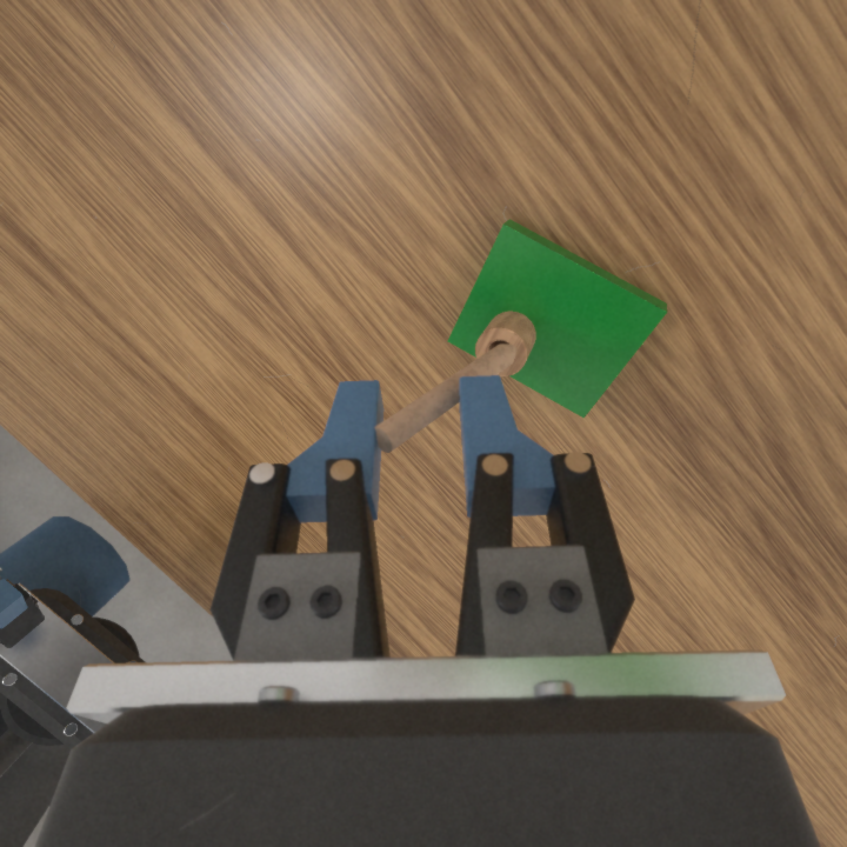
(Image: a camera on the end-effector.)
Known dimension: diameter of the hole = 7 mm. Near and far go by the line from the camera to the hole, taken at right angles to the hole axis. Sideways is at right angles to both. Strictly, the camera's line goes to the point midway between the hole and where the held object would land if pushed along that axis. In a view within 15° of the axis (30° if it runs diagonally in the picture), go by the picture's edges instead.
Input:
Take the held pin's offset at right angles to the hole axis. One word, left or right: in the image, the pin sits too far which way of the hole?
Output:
right
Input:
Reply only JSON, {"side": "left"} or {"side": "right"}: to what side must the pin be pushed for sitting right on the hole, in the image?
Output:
{"side": "left"}
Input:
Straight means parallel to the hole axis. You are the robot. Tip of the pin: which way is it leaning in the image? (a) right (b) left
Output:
a
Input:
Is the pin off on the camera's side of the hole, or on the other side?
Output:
the camera's side
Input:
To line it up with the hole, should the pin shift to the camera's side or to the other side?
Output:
the other side
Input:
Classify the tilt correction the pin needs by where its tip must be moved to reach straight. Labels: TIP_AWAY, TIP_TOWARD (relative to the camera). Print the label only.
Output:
TIP_AWAY
